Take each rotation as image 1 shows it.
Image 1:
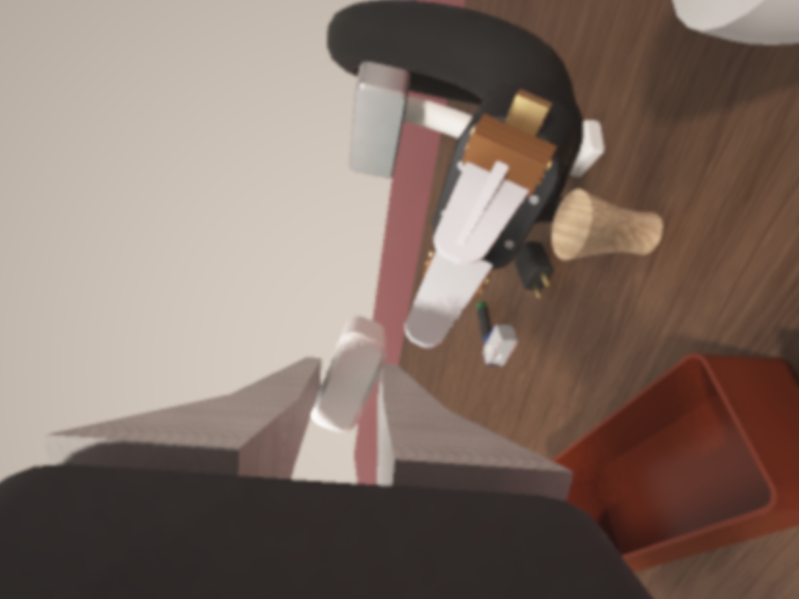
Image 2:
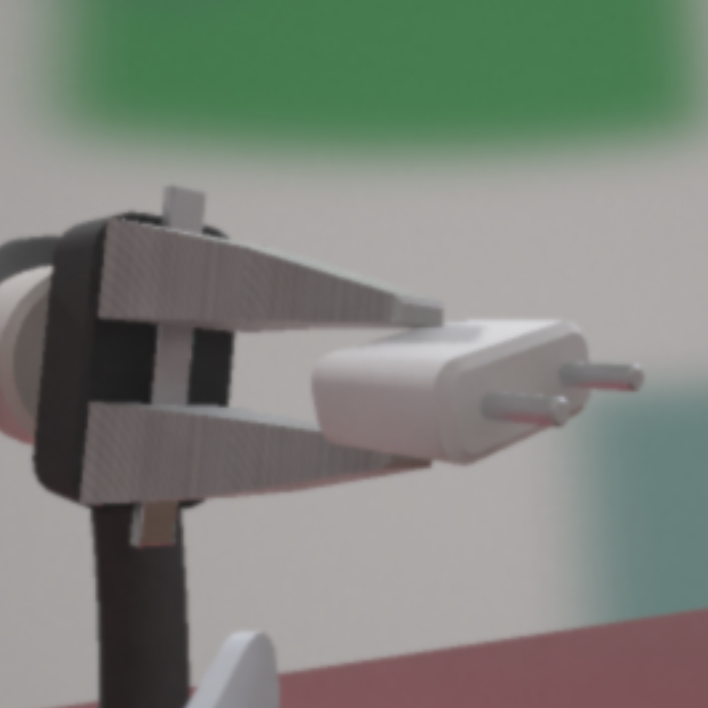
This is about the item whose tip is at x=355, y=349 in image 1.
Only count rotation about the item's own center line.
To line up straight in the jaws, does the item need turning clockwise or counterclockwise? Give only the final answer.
counterclockwise
